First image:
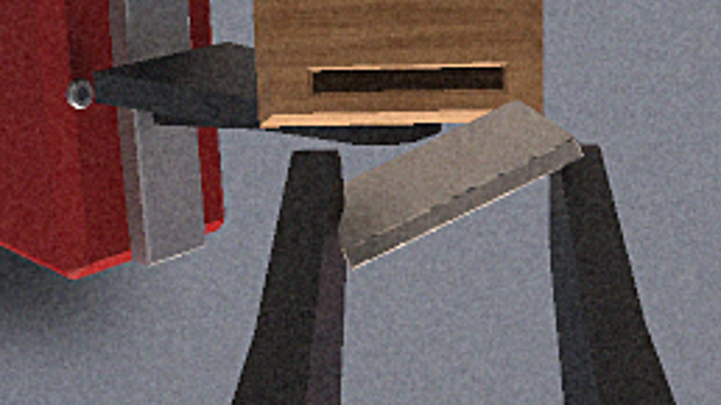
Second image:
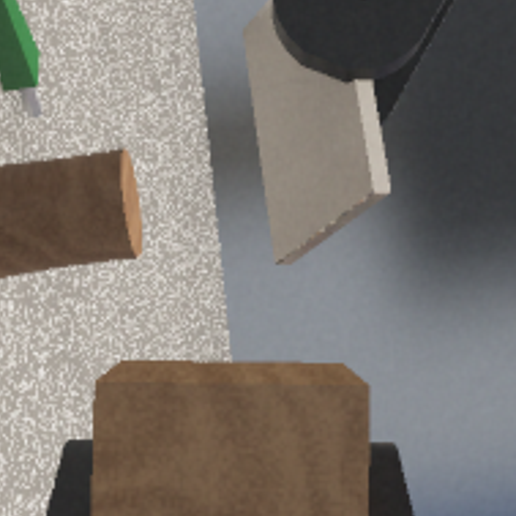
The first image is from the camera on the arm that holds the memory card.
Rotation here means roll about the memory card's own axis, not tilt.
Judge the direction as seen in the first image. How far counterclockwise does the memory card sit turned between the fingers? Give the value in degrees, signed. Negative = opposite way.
24
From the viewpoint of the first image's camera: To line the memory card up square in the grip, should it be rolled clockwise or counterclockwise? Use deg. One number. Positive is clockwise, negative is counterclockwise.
24
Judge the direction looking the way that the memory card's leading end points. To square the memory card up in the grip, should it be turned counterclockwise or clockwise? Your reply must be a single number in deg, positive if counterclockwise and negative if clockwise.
-24
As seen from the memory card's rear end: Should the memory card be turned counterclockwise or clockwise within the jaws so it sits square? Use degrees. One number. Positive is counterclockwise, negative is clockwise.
-24
